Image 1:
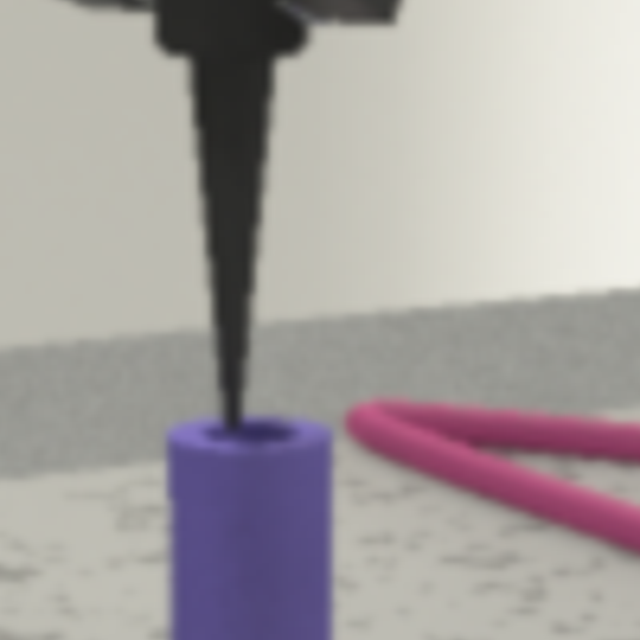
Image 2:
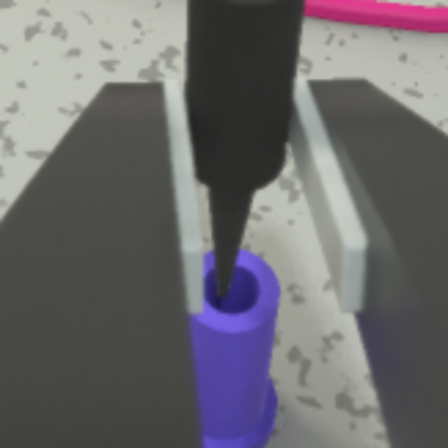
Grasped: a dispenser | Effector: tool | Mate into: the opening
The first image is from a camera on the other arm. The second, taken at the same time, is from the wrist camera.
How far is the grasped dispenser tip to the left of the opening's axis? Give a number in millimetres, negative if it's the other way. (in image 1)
1.6

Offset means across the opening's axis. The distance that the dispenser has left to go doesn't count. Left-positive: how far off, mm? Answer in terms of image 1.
1.6 mm

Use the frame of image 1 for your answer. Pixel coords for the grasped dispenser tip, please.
x=231, y=431

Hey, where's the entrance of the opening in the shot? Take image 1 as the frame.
x=250, y=433

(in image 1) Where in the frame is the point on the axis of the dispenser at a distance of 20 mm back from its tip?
x=232, y=199

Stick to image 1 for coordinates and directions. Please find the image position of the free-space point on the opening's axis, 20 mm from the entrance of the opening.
x=251, y=201

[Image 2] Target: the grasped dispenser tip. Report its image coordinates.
x=222, y=294

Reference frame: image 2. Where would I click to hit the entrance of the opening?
x=231, y=288

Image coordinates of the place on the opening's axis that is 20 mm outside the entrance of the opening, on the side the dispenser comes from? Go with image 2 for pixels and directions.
x=237, y=207

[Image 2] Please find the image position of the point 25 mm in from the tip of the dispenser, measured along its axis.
x=231, y=190

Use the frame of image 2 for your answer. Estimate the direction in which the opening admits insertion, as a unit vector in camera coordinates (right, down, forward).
[0.00, 0.71, 0.70]

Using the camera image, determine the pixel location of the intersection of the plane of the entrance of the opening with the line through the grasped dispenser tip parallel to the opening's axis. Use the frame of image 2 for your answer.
x=222, y=294

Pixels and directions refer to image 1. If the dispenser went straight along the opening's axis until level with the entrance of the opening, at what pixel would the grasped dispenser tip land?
x=231, y=433

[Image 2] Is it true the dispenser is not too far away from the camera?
Yes

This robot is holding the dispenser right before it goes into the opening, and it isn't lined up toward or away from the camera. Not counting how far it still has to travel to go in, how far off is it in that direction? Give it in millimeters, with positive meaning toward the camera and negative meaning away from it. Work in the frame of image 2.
+1.2 mm
